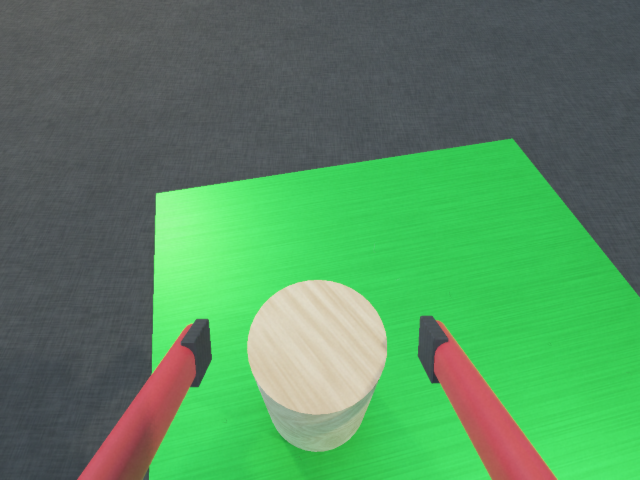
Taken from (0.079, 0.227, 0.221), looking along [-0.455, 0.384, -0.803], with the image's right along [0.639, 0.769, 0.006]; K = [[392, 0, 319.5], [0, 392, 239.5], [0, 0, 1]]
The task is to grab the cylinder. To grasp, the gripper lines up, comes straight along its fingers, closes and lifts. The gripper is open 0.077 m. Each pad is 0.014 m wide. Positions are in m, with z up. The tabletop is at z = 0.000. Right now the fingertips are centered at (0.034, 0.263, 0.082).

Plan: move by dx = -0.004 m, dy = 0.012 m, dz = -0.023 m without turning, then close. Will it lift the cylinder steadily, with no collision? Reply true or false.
true
